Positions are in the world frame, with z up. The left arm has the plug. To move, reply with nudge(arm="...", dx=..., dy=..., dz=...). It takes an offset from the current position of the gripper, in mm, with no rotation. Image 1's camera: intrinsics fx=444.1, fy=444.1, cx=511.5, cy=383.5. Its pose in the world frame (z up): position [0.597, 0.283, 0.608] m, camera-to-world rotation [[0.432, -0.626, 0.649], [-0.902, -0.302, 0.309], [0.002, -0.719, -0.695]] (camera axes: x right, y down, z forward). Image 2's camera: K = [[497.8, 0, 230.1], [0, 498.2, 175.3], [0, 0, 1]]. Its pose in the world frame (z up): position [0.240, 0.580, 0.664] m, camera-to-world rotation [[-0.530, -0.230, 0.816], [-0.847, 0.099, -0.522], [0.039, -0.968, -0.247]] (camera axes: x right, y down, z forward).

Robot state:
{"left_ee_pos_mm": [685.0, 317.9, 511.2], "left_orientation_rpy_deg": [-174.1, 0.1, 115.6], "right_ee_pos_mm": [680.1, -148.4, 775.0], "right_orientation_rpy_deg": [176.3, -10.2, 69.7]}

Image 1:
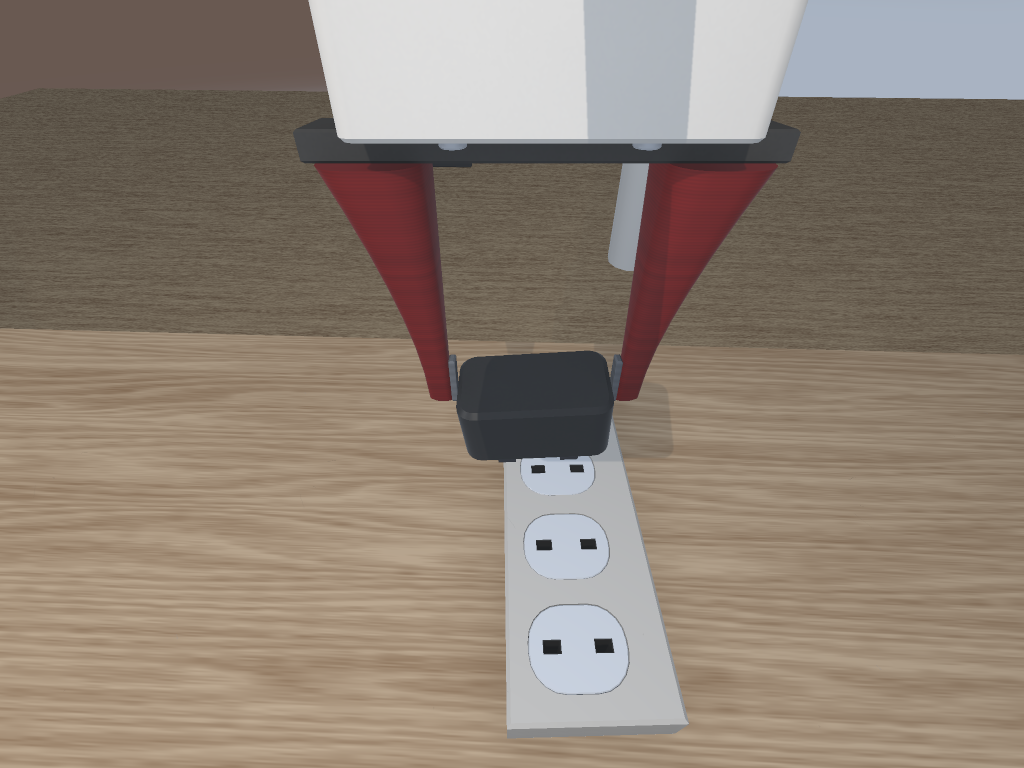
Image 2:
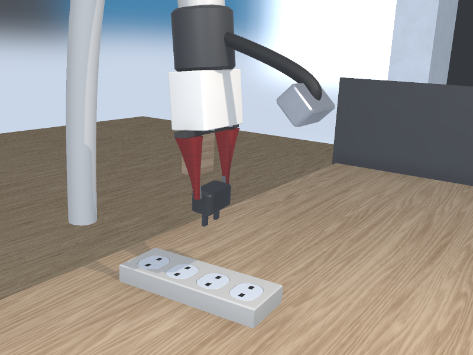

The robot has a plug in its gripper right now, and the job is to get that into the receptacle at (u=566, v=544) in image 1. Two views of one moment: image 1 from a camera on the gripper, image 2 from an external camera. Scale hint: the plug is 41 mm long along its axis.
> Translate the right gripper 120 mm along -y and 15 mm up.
nudge(arm="right", dx=0.0, dy=-120.0, dz=15.0)
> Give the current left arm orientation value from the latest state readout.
[-174.1, 0.1, 115.6]
